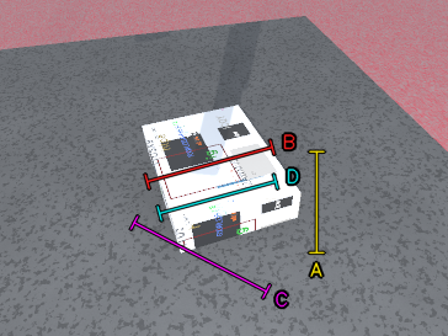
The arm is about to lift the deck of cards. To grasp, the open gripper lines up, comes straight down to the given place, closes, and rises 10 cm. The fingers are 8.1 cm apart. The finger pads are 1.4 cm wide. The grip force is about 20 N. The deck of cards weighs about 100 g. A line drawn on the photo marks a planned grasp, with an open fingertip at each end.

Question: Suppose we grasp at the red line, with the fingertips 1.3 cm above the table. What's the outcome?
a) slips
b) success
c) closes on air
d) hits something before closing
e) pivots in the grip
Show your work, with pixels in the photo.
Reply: Open fingertips: (147, 181) and (272, 147)
Way in: clear.
The fingers overlap it by 0.6 cm from their tips.
Width at the pads: 6.8 cm
Once gripped, the pads press on it head-on.
Weight: about 100 g
Center of mass: (213, 168), 0.1 cm horizontally from the middle of where it's gripped
The pads can hold that.
Answer: b
